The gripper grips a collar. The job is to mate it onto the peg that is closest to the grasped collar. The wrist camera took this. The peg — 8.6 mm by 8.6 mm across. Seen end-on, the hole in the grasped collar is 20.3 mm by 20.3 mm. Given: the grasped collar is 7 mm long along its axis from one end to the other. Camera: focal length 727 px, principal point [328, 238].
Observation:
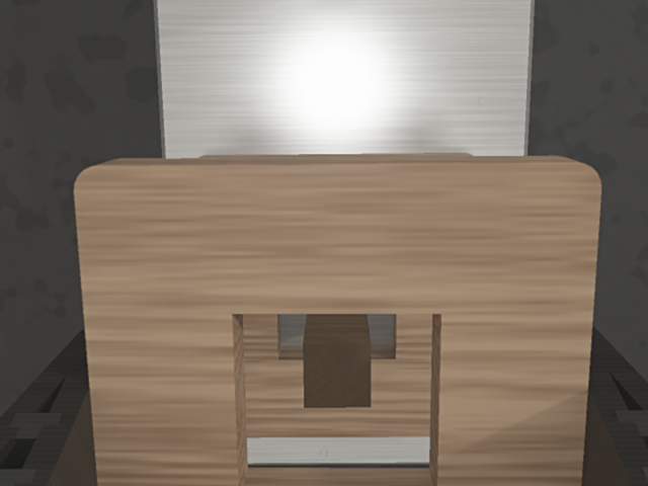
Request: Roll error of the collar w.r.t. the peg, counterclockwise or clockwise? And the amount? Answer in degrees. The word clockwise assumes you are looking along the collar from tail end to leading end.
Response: 0 degrees
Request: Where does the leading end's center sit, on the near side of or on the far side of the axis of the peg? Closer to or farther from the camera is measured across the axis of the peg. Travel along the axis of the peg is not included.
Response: near side
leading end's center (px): [337, 383]
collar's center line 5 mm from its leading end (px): [337, 402]
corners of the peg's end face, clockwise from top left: [302, 344], [371, 343], [371, 407], [303, 407]
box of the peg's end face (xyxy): [302, 343, 371, 407]
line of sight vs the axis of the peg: 23 degrees
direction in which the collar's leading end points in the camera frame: [0.02, -0.20, 0.98]
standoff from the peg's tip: 12.4 mm
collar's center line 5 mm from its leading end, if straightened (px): [337, 402]
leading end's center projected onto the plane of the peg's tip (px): [337, 343]
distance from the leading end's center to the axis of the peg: 4.4 mm
